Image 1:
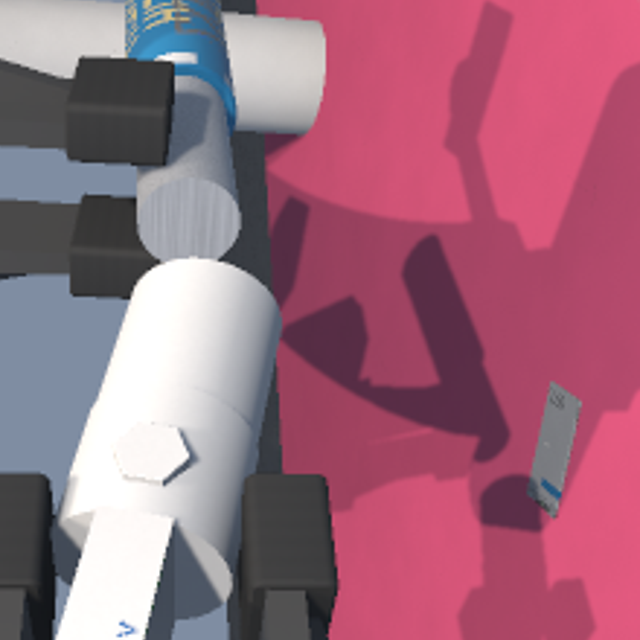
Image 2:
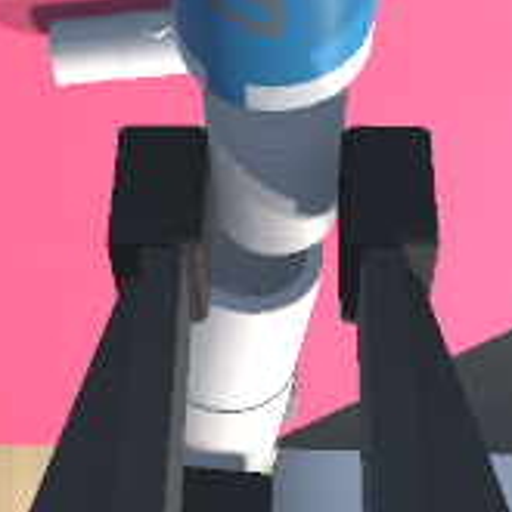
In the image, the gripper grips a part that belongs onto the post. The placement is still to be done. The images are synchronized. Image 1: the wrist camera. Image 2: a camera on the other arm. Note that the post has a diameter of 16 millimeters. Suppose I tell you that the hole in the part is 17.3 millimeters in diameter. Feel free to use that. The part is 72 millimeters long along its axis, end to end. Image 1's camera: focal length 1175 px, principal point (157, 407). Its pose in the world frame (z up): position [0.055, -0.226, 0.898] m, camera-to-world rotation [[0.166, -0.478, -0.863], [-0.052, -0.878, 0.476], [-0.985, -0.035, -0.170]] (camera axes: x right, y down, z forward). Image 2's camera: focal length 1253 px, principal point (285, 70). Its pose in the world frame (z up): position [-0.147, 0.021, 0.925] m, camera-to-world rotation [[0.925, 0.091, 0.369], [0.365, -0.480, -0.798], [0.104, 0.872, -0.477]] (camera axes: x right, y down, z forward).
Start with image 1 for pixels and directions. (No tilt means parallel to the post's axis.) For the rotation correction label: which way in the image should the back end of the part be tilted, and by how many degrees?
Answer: Right, 14°
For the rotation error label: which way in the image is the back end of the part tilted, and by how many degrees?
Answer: Left, 14°
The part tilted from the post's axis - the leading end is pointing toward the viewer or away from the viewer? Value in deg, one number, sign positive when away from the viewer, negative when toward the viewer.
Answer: -8
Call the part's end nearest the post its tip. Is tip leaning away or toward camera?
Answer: toward
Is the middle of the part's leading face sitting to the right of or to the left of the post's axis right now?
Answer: Right
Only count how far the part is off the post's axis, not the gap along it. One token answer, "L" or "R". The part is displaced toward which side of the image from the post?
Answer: R
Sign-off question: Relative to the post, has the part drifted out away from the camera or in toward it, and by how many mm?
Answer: Out away from the camera, 4.5 mm
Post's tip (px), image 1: (188, 223)
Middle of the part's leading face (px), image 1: (206, 315)
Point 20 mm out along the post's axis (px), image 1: (194, 297)
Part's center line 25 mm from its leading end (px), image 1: (171, 445)
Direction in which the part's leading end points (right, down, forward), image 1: [0.21, -0.74, 0.64]
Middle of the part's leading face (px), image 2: (246, 247)
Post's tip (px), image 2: (276, 197)
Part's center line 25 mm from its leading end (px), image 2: (223, 348)
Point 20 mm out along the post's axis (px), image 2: (276, 264)
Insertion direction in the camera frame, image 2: [0.00, -0.56, -0.83]
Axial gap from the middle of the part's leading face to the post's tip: 18.4 mm
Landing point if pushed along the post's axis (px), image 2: (242, 183)
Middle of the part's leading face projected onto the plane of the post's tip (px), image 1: (200, 247)
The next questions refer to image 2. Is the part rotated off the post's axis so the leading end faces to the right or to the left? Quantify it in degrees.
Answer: 10° right
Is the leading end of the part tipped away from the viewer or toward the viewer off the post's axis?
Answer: Away
